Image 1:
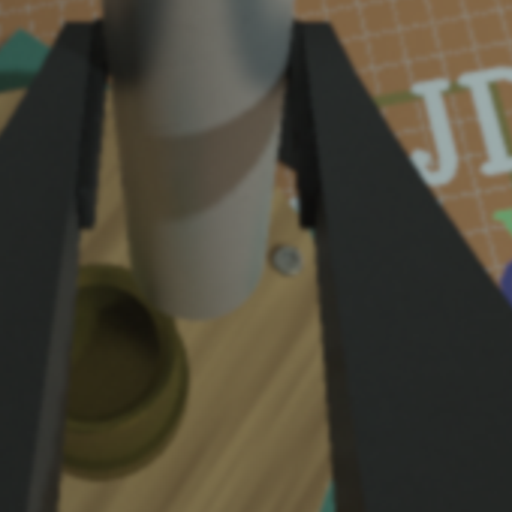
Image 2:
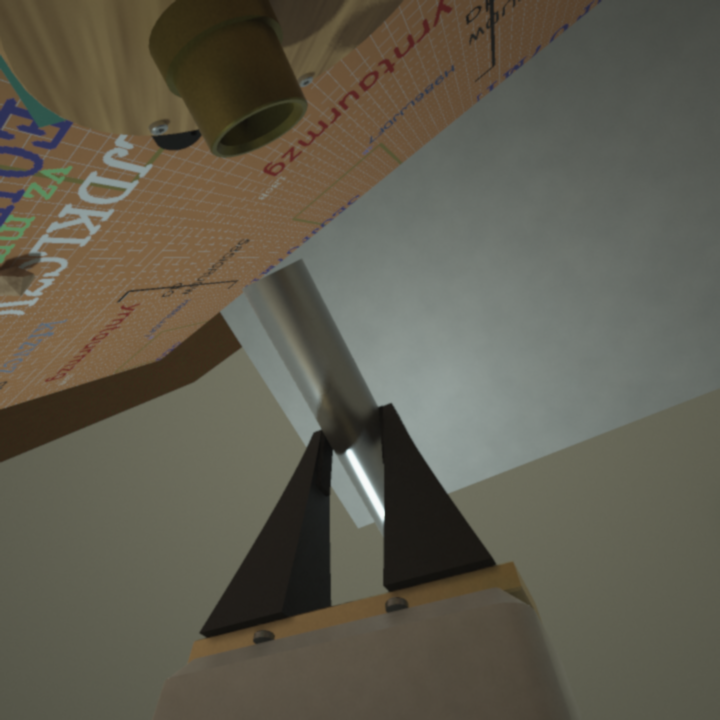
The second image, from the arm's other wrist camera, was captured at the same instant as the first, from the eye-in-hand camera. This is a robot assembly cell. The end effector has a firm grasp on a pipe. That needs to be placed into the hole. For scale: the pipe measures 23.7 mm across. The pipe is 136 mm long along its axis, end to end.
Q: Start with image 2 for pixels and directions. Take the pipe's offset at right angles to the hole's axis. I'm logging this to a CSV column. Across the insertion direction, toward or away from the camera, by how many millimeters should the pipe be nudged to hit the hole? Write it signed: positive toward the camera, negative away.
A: 8.8
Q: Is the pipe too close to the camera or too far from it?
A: Too far
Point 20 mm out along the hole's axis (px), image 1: (88, 308)
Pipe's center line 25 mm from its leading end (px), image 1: (197, 189)
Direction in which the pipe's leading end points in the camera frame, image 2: [-0.44, -0.86, -0.27]
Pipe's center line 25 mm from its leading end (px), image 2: (305, 336)
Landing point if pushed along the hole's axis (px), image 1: (196, 327)
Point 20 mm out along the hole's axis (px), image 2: (292, 194)
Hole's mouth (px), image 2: (260, 130)
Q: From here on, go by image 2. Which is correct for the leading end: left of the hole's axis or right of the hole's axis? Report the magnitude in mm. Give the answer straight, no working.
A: 18.1 mm left
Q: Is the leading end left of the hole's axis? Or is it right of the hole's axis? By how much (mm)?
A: 18.1 mm left
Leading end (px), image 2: (272, 273)
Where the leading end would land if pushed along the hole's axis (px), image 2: (212, 164)
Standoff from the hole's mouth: 38.5 mm
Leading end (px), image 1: (197, 251)
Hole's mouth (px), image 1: (95, 344)
